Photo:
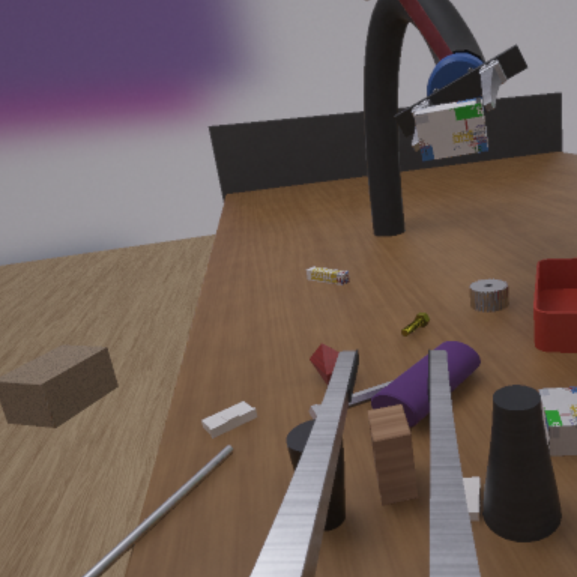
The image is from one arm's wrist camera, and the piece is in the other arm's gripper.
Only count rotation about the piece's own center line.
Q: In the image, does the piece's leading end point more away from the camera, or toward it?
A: Toward

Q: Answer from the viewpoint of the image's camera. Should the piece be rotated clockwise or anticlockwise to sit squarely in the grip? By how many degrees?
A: Anticlockwise, 20°

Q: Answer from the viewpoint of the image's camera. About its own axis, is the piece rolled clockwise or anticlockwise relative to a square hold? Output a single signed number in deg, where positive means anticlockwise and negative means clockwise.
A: -20

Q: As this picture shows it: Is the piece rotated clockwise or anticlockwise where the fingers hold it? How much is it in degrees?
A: Clockwise, 20°
